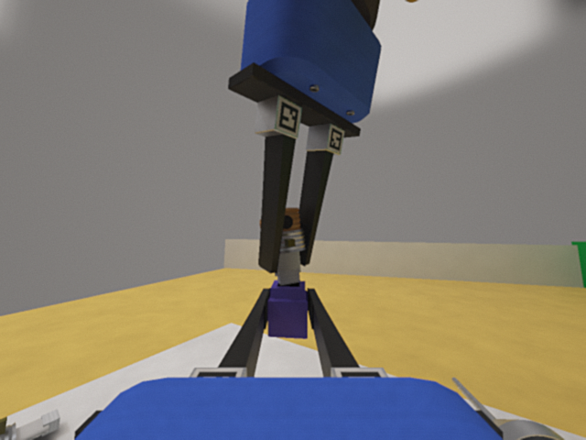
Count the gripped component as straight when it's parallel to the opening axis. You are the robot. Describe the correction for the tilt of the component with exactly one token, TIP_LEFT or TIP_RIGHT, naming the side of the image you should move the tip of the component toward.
TIP_LEFT
